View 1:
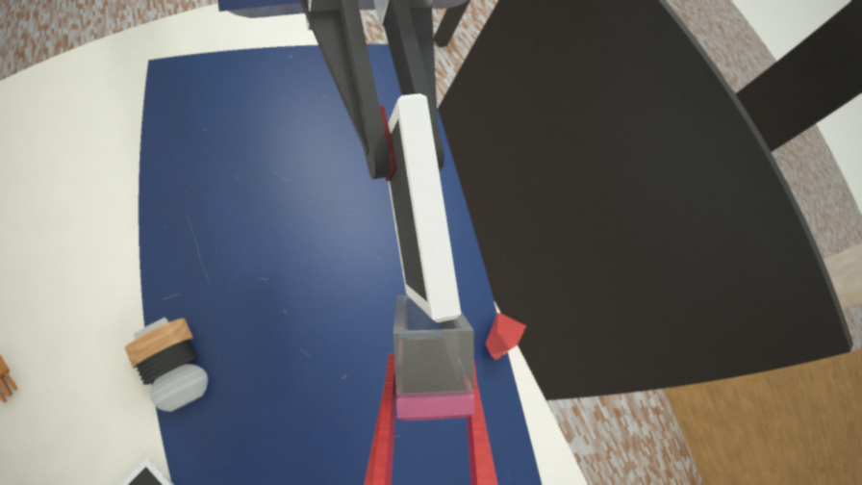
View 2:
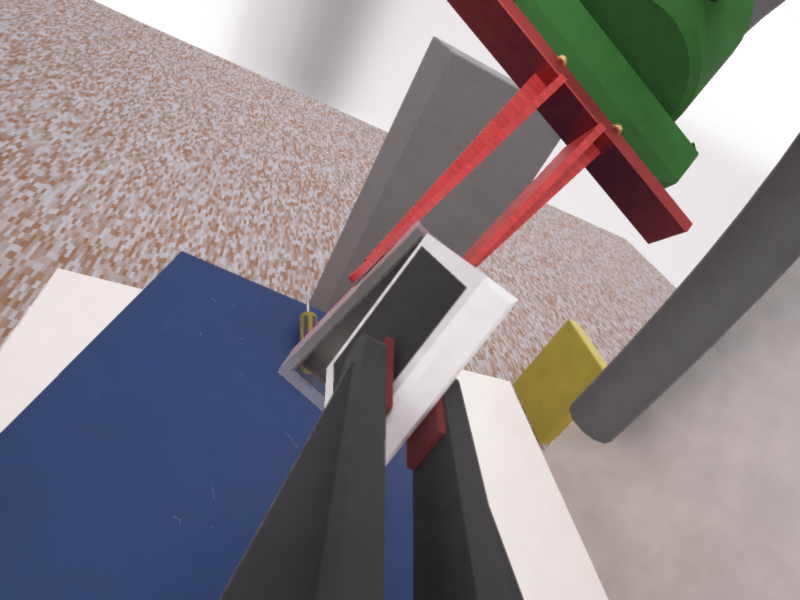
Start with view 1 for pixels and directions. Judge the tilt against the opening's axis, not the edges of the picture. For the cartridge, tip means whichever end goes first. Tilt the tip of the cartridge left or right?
Left
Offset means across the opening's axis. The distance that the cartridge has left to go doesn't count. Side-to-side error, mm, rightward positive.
0.7 mm
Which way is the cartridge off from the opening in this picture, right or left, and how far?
Right, 0.7 mm
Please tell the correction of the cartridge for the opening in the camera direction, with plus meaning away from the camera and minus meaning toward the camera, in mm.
+5.9 mm
